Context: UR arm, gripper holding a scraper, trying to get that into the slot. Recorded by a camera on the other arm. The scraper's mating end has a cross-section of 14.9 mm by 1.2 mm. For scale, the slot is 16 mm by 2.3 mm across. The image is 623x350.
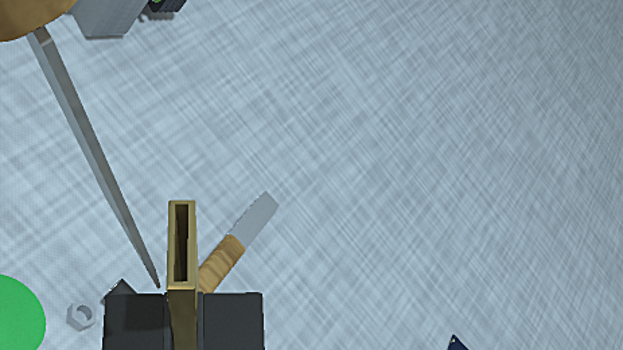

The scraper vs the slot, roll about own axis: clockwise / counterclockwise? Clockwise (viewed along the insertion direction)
counterclockwise

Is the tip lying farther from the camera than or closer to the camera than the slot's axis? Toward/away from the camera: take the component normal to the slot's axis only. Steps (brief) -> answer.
Tip at (141, 256), slot at (181, 241)
Gap along the axis ≈ 1.4 mm
Pushed straight in, it lands at (142, 261)
Its miss has a component of 15.7 px closer to the camera
Scale that way ≈ 4.93 px/mm
Offset = 15.7 / 4.93 = 3.2 mm
Final answer: closer

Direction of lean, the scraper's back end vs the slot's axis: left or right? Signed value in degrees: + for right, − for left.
-7

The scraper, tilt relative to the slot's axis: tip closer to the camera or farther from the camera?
farther

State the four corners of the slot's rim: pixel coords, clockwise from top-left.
(175, 204), (188, 203), (187, 281), (173, 281)

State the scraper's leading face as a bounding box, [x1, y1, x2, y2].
[122, 225, 161, 289]

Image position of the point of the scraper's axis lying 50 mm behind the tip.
(31, 24)

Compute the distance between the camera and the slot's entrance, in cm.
11.9 cm

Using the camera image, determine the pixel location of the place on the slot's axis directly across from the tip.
(180, 236)
